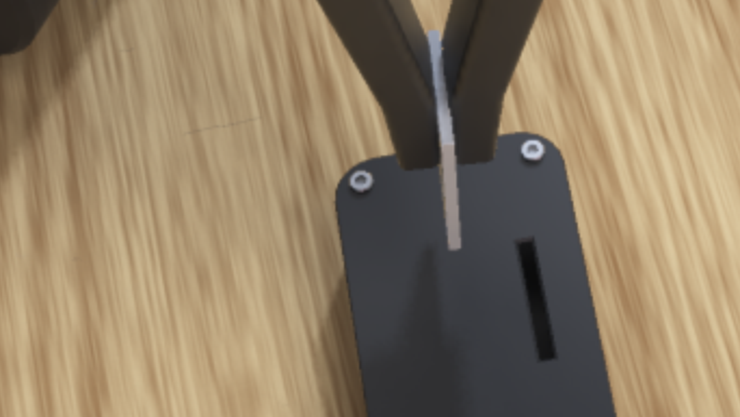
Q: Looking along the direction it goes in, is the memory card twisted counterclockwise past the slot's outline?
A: No.
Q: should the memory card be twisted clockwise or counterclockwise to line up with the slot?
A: counterclockwise
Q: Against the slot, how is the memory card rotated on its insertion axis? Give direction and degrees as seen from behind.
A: Clockwise 2.4°
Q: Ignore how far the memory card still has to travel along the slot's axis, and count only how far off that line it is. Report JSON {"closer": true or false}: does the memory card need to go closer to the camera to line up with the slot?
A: {"closer": true}
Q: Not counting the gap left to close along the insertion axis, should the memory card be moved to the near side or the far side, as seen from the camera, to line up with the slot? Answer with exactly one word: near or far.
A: near
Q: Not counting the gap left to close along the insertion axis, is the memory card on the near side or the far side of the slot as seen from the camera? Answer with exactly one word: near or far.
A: far
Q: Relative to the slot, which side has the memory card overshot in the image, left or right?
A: Left
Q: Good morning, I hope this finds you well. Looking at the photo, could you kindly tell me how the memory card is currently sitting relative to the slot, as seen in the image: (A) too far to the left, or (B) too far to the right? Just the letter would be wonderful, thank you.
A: A
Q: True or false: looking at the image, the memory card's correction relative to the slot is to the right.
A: True
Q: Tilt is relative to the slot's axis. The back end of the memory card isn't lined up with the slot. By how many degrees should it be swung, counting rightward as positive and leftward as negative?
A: -4.3°
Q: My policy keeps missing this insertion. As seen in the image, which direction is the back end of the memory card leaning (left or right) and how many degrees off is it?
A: Right, 4.3 degrees
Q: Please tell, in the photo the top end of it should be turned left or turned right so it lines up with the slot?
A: left
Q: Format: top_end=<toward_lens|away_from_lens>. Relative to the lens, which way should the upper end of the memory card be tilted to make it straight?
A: top_end=toward_lens
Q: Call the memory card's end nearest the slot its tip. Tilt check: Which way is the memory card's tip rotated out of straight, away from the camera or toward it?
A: The tip is rotated 3.3° toward the camera.
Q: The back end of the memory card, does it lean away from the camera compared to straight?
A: Yes
